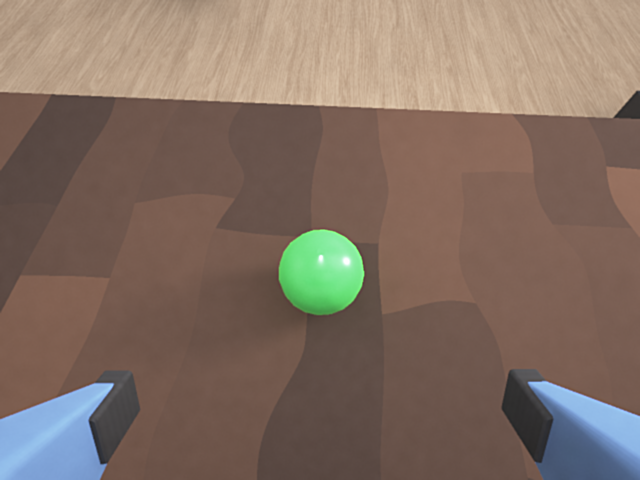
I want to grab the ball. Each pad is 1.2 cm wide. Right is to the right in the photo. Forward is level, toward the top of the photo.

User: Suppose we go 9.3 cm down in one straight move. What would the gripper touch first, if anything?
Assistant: The table
